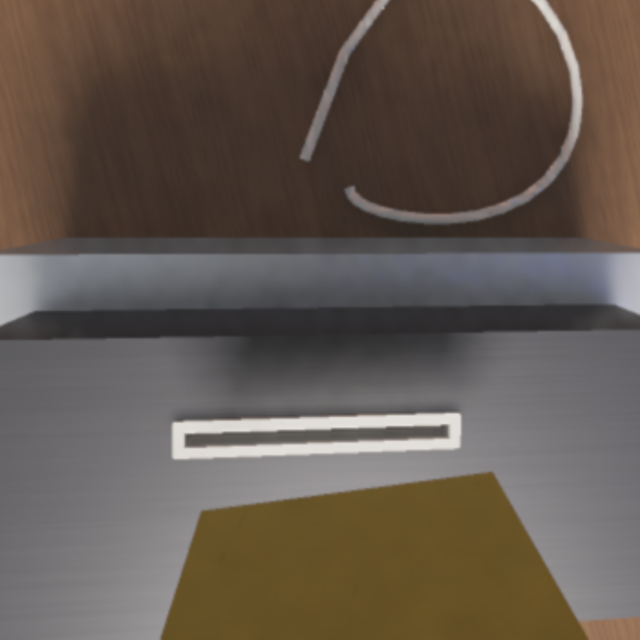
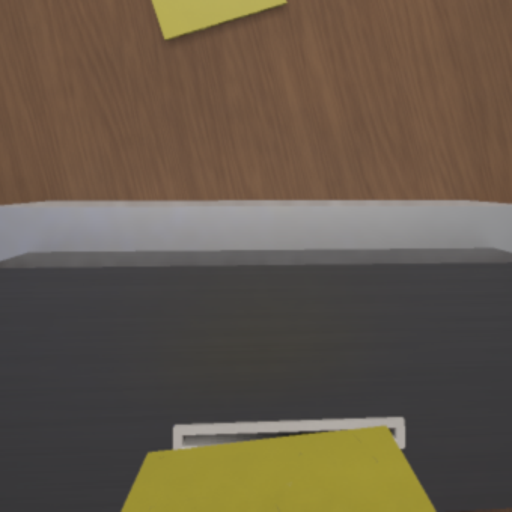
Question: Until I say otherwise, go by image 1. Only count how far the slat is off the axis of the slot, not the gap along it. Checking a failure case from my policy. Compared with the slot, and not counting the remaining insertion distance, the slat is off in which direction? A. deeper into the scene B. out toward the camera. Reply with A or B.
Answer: A
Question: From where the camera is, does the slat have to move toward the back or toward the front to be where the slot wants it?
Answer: front
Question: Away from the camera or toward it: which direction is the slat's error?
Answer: Away from the camera.
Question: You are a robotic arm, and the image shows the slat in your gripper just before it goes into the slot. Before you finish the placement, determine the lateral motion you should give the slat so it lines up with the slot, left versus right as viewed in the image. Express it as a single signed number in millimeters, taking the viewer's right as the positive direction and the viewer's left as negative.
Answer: -6.2 mm
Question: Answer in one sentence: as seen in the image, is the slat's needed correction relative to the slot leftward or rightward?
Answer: Its needed correction is leftward.
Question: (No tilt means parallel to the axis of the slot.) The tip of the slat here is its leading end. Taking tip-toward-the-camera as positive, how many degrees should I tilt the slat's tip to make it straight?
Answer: -2 degrees
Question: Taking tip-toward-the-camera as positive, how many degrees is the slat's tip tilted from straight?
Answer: 2 degrees
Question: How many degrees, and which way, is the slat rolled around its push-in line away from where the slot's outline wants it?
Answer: 5° counterclockwise.
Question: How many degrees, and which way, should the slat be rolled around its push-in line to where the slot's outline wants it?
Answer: 5° clockwise.
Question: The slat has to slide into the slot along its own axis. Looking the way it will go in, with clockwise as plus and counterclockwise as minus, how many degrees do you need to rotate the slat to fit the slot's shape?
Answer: +5°
